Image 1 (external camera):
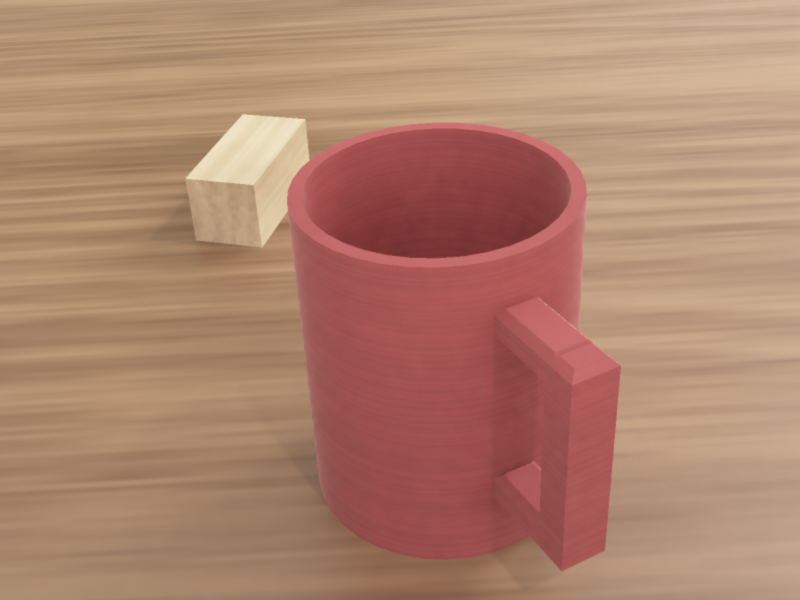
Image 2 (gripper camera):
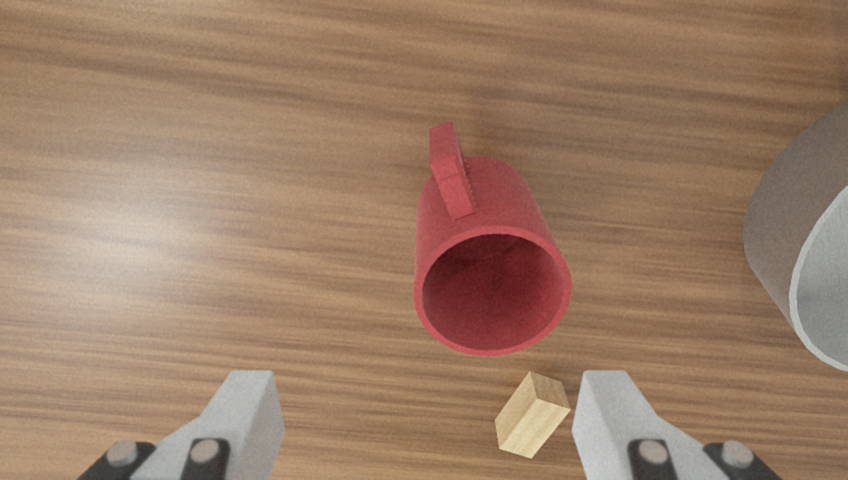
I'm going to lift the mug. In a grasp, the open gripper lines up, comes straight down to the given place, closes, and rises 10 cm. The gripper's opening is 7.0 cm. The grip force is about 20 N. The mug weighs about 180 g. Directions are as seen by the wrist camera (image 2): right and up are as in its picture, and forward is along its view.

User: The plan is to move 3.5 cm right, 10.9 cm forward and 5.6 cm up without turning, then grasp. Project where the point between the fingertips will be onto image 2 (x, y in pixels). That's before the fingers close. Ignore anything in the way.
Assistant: [502, 200]

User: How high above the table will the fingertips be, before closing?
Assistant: 5.7 cm

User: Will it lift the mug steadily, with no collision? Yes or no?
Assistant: Yes

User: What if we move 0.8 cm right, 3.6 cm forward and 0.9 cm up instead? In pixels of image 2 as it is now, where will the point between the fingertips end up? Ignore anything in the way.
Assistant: [453, 336]

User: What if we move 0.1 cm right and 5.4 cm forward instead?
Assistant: [429, 350]

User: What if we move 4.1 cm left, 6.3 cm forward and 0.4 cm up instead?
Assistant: [314, 333]

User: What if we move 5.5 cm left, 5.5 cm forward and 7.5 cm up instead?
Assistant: [270, 135]

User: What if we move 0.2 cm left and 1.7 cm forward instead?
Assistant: [421, 381]

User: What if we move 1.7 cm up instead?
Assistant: [428, 331]

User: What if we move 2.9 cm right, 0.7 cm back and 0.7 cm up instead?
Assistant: [560, 382]
